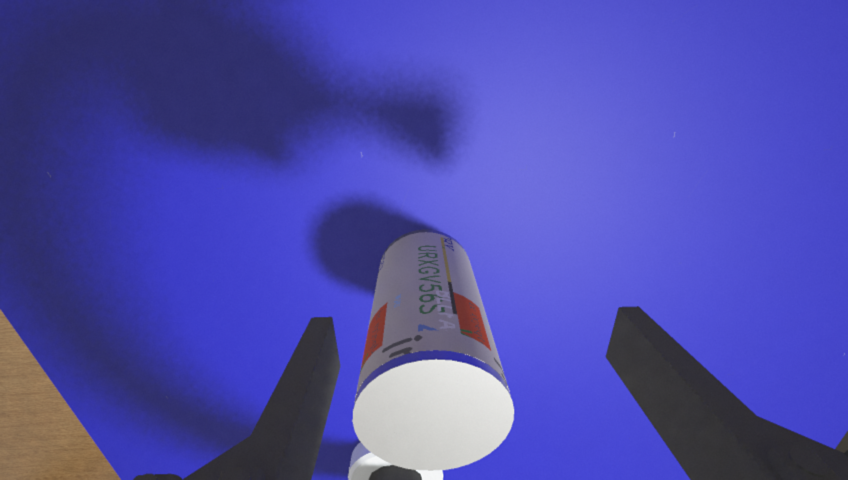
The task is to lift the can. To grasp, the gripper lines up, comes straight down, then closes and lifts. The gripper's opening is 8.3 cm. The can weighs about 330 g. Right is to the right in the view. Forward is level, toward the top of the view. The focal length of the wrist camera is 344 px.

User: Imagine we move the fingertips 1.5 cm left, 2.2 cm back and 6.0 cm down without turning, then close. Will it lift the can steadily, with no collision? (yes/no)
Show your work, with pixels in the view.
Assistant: Open fingertips: (337, 293) and (507, 287)
Their height above the table: 7.7 cm
Way in: clear.
The fingers overlap it by 4.5 cm from their tips.
They meet a corner or a slope.
That's too steep for friction to hold.
Answer: no
